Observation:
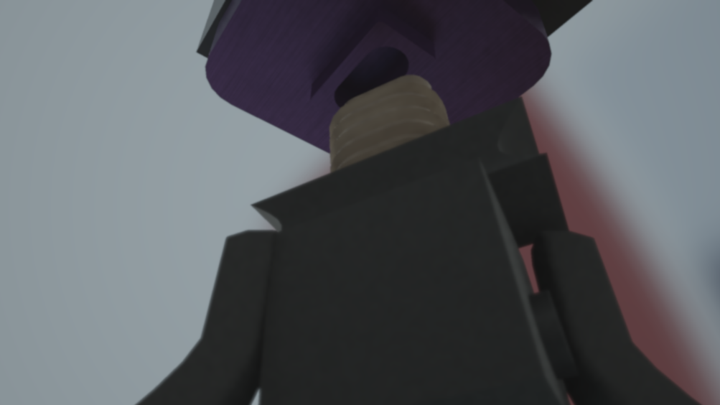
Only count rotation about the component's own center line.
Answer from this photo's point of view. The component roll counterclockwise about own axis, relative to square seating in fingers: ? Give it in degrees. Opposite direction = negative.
25
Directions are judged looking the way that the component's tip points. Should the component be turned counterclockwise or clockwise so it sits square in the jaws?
Clockwise
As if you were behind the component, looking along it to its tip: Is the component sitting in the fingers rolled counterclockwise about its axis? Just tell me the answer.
Yes
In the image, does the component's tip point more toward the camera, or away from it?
Away
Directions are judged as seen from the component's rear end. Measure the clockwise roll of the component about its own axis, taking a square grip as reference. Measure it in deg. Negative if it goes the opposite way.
-25
